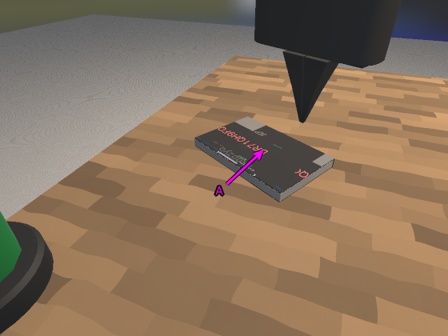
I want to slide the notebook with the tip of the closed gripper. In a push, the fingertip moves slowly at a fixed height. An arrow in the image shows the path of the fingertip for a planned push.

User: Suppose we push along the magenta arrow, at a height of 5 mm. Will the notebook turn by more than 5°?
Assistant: No
